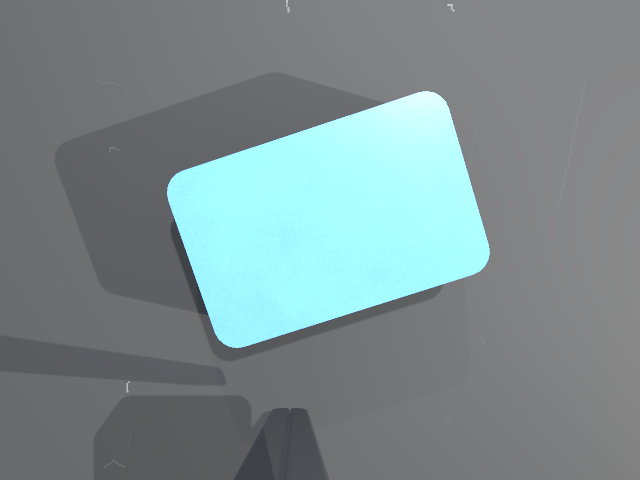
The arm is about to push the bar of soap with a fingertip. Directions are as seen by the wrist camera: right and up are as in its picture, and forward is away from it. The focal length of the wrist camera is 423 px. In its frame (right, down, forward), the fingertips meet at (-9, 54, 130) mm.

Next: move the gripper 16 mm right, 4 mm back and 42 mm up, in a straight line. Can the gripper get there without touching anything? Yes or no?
No

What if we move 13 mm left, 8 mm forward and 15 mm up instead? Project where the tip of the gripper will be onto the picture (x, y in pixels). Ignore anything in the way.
(250, 356)
